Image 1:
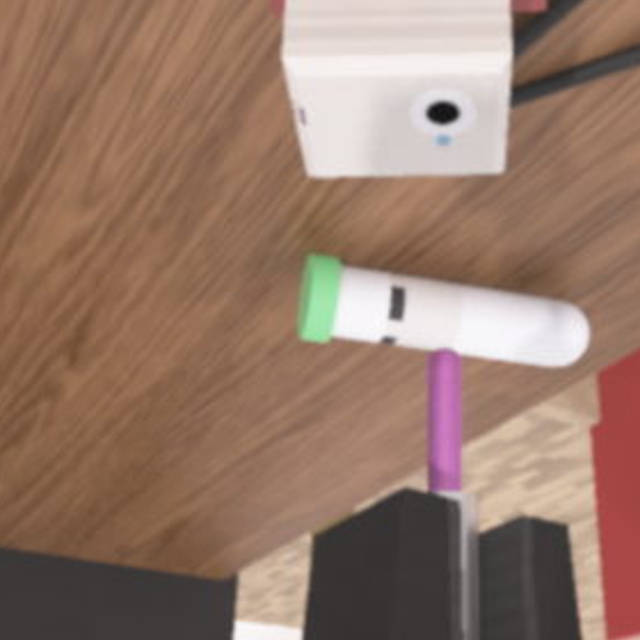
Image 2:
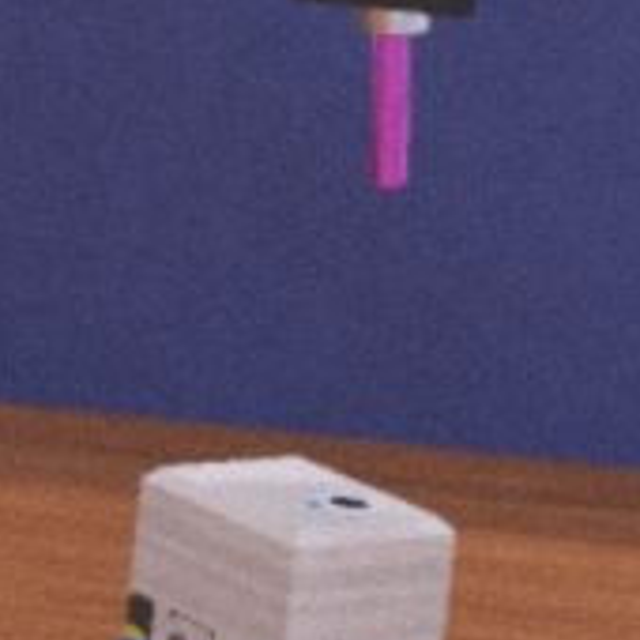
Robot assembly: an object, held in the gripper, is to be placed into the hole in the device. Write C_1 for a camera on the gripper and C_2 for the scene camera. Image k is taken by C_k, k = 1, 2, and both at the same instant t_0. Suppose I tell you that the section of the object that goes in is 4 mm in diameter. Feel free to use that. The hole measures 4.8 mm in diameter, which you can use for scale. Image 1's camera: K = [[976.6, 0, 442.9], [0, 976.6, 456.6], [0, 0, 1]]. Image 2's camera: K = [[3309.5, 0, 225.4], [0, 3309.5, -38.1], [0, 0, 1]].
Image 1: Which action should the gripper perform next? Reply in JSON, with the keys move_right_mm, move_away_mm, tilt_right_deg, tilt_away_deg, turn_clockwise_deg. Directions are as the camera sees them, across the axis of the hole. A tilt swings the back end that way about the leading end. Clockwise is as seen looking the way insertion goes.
{"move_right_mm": 0.2, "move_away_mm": 0.6, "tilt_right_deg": 1, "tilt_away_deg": -7, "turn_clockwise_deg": 0}
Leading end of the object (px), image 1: (444, 352)
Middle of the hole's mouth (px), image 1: (442, 113)
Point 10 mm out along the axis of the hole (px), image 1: (443, 173)
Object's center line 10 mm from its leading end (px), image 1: (444, 432)
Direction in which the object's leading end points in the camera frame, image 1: [0.00, -0.96, 0.27]
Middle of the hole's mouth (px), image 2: (349, 503)
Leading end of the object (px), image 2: (389, 185)
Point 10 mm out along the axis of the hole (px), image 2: (359, 417)
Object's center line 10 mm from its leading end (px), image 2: (390, 98)
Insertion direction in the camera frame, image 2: [-0.11, 0.99, 0.09]
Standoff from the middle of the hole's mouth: 3.7 cm
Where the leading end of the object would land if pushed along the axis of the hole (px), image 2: (352, 502)
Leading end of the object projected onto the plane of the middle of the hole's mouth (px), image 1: (441, 110)
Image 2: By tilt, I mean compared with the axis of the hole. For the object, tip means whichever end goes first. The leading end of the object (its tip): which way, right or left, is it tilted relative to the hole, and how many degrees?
Right, 6°
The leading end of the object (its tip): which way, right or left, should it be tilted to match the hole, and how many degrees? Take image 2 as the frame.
Left, 6°
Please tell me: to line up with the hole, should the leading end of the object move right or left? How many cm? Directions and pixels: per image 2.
0.0 cm
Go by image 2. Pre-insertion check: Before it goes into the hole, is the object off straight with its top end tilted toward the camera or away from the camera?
Its top end is tilted 4° toward the camera.
